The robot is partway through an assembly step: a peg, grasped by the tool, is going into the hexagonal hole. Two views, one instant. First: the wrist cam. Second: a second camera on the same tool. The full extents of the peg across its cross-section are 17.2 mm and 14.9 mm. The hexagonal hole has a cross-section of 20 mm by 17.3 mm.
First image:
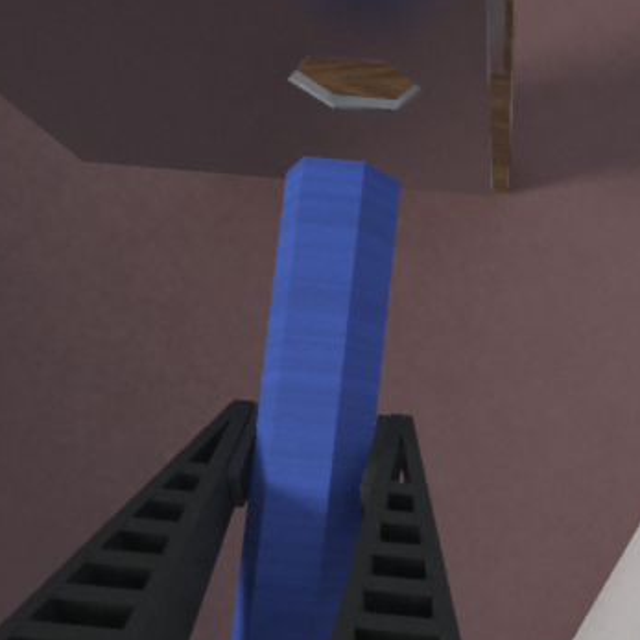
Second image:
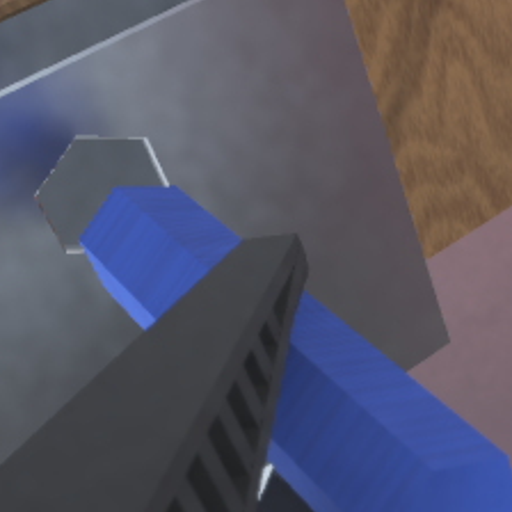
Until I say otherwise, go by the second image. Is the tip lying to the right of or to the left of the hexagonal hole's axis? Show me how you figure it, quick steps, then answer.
Tip at [139, 236], hexagonal hole at [106, 195]
Gap along the axis ≈ 14.9 mm
Pushed straight in, it lands at [99, 199]
Its miss has a component of 6.8 px to the left
Scale that way ≈ 6.86 px/mm
Offset = 6.8 / 6.86 = 1.0 mm
Answer: left
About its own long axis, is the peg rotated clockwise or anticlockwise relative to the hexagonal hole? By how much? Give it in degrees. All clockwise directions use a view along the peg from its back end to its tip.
0°
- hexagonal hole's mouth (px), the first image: [355, 85]
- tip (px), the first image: [343, 177]
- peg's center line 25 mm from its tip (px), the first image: [325, 342]
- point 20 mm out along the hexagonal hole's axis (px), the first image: [341, 212]
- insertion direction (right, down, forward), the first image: [0.09, -0.99, 0.11]
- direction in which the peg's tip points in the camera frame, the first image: [0.09, -0.99, 0.10]
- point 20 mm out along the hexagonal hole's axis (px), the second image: [161, 246]
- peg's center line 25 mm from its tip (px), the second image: [220, 311]
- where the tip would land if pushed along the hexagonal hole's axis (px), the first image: [354, 82]
